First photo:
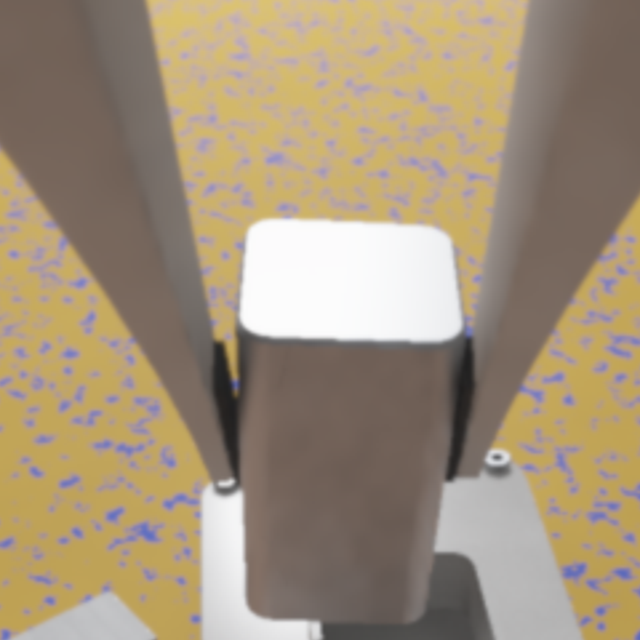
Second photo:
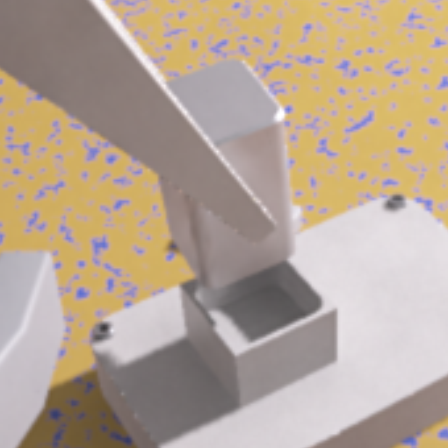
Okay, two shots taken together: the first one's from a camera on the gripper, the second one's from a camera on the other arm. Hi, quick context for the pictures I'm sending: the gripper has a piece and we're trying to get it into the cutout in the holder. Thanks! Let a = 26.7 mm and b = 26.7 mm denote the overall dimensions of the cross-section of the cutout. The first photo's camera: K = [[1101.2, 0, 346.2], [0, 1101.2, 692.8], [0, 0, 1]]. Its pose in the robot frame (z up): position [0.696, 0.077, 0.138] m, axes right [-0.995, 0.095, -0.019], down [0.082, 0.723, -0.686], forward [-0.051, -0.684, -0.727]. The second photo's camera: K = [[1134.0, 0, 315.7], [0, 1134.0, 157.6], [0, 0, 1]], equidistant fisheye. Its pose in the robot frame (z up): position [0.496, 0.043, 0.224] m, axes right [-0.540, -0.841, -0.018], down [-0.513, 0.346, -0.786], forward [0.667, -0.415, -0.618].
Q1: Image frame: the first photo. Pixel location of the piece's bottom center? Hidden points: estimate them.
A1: (335, 561)

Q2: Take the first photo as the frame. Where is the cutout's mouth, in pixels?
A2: (402, 609)

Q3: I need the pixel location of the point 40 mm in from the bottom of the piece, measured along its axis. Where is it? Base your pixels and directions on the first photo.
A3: (348, 325)

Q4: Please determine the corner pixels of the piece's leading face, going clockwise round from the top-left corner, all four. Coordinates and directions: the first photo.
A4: (256, 504), (413, 509), (421, 624), (249, 620)

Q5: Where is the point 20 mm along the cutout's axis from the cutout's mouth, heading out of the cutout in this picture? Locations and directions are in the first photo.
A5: (404, 507)

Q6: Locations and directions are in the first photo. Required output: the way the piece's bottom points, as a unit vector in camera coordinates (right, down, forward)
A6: [-0.05, 0.63, 0.77]

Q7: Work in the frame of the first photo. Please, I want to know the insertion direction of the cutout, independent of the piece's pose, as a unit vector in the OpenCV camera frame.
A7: [0.02, 0.69, 0.73]

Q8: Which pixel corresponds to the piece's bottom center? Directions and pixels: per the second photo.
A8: (232, 241)

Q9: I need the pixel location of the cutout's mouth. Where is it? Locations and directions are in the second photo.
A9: (257, 295)

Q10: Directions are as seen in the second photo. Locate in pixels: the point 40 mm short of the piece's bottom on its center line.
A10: (214, 123)

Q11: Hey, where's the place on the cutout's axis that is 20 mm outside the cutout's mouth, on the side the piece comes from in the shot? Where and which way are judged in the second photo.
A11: (252, 237)

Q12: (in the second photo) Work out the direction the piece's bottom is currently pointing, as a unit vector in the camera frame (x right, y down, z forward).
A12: [0.05, 0.72, 0.69]

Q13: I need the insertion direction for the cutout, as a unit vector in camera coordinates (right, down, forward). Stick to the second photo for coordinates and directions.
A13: [0.02, 0.79, 0.62]

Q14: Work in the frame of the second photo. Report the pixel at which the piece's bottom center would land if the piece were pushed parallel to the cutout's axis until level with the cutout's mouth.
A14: (235, 273)

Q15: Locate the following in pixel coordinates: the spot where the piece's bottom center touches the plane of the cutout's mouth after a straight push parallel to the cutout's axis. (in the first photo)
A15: (337, 616)

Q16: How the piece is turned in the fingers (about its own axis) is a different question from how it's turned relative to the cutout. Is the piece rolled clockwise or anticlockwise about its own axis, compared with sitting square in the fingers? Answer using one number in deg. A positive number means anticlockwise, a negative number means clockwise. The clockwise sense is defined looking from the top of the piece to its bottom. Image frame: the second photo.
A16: 0

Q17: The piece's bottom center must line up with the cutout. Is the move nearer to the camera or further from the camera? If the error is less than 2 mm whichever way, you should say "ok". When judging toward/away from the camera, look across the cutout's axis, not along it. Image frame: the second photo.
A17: Nearer

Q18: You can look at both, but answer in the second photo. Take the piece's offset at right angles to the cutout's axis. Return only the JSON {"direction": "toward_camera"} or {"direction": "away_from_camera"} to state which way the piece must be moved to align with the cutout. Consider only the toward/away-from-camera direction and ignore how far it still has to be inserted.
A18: {"direction": "toward_camera"}

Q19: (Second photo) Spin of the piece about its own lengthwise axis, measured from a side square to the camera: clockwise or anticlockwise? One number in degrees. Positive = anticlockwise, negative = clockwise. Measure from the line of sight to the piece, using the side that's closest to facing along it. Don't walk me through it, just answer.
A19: 19

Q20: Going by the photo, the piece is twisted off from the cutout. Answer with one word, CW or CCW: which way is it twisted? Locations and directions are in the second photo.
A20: CW

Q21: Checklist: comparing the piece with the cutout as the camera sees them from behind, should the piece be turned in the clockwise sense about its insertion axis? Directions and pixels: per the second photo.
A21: No

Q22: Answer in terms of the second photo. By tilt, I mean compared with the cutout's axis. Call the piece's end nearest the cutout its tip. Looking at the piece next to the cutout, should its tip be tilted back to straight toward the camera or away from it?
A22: Its tip should be tilted back toward the camera.

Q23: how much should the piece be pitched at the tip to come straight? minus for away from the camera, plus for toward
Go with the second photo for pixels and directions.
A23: +5°

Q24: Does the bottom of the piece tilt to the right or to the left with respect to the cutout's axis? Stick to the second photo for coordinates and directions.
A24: Right

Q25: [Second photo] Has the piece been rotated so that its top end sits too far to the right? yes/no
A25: no
